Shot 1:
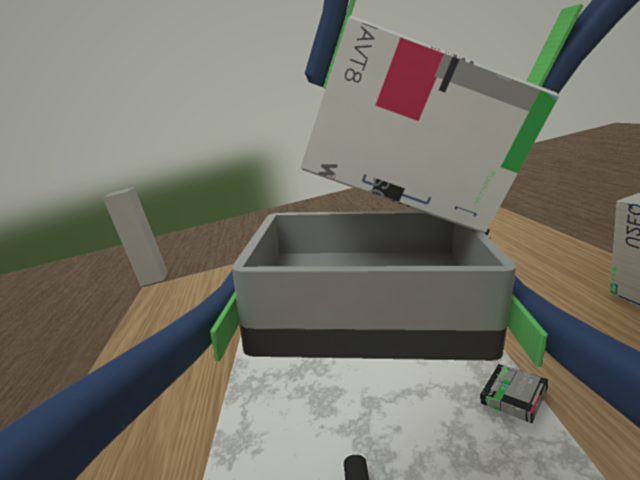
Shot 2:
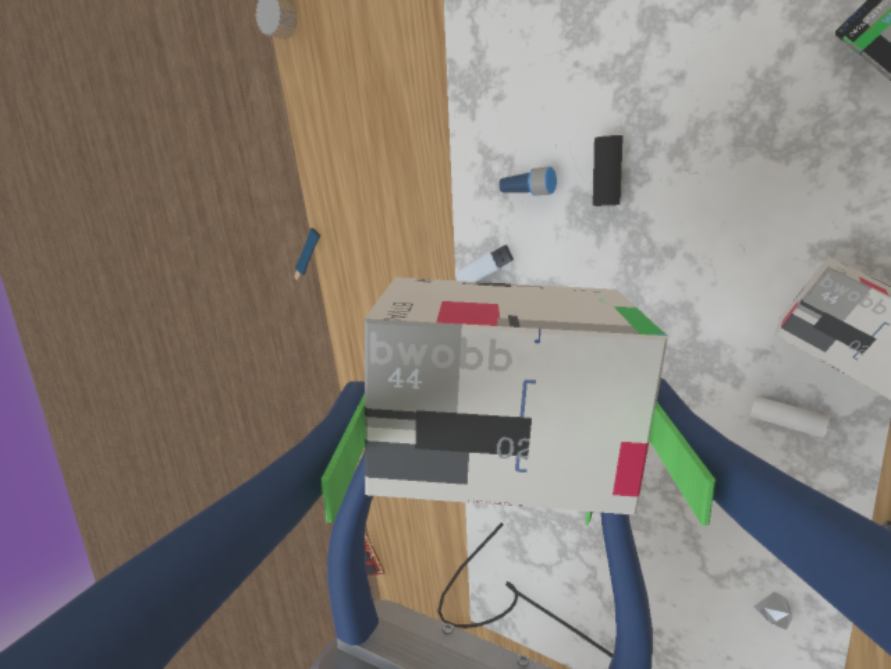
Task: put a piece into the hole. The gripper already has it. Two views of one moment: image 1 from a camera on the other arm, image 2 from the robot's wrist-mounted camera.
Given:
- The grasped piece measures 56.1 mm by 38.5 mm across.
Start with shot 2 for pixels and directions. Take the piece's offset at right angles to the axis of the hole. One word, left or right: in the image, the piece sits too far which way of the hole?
right
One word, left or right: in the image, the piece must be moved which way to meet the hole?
left
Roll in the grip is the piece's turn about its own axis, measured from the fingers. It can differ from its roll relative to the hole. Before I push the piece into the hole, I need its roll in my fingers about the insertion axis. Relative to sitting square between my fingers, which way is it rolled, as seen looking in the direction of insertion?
Clockwise
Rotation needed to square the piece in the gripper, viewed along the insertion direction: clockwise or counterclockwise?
Counterclockwise
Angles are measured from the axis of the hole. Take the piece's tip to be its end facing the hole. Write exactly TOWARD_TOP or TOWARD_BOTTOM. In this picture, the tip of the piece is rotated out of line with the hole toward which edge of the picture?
TOWARD_TOP
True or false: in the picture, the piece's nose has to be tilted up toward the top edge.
False
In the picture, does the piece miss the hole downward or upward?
It misses upward in the picture.
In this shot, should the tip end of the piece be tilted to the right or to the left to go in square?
It should be tilted to the right.
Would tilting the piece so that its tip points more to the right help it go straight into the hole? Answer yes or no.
yes
